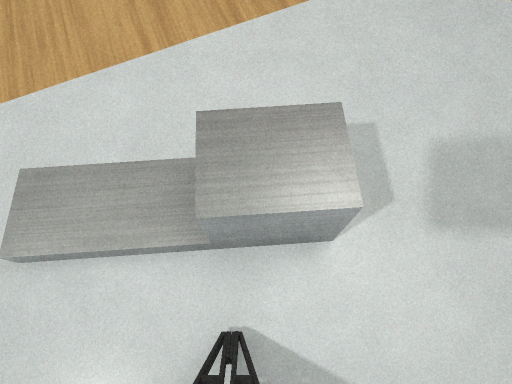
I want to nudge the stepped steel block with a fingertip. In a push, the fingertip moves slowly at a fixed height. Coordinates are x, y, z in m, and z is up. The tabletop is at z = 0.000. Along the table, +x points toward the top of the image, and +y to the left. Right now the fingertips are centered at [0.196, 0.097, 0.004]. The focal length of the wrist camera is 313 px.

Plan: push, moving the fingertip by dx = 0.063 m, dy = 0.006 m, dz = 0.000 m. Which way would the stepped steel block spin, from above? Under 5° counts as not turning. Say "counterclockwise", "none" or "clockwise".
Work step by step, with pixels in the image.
The push goes from [232, 335] to [224, 203].
In the image, it goes mostly up.
The center of mass is at [221, 191]. Projected to the push's height, it's at [225, 203].
The push's line passes through the center of mass.
Pushing up, through the center of mass, slides it with almost no turn.
Answer: none
